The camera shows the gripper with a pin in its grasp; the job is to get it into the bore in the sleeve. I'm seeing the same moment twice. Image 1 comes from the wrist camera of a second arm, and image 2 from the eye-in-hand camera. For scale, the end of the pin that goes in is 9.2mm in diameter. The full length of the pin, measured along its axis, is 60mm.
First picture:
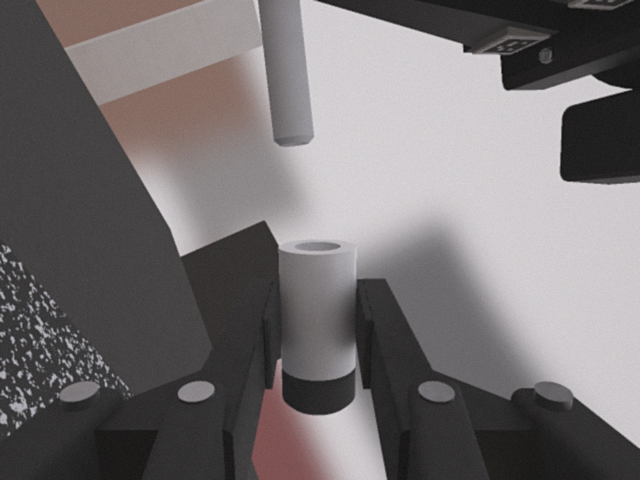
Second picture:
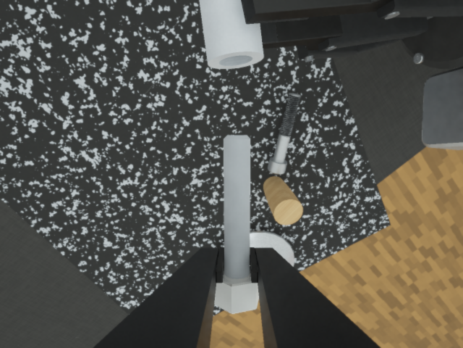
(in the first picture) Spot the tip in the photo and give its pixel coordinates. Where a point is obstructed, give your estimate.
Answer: x=294, y=144

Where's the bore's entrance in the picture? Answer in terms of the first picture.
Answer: x=317, y=246

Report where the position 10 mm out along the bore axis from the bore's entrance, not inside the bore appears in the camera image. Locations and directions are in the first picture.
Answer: x=317, y=203

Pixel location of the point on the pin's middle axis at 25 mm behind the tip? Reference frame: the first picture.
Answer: x=282, y=30

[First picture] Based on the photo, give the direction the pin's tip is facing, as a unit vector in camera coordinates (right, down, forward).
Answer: [0.11, 0.99, 0.08]

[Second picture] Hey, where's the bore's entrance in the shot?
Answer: x=235, y=61

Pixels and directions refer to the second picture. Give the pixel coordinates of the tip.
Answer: x=236, y=135

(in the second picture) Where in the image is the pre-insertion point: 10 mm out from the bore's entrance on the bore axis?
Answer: x=239, y=92

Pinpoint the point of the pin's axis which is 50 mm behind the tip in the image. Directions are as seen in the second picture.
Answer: x=236, y=274

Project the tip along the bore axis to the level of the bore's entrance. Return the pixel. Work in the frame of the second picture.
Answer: x=228, y=65

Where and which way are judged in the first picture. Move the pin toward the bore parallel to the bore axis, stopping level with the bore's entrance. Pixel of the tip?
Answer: x=296, y=245

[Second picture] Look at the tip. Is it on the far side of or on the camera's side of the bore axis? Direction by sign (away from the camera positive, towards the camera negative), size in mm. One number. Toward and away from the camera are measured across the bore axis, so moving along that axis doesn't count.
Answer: 4.2

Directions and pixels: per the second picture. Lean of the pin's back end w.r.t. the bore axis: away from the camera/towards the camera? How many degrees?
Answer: away, 3 degrees

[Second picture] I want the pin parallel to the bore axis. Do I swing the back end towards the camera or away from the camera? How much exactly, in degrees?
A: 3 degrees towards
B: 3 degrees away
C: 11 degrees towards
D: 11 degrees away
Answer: A

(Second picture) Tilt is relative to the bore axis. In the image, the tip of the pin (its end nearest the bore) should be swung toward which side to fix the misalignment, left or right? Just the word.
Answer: left

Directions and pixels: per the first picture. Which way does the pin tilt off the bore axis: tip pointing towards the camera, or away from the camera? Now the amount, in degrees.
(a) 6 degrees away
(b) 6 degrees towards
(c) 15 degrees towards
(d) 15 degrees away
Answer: b

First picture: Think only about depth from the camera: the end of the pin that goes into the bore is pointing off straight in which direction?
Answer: Toward the camera
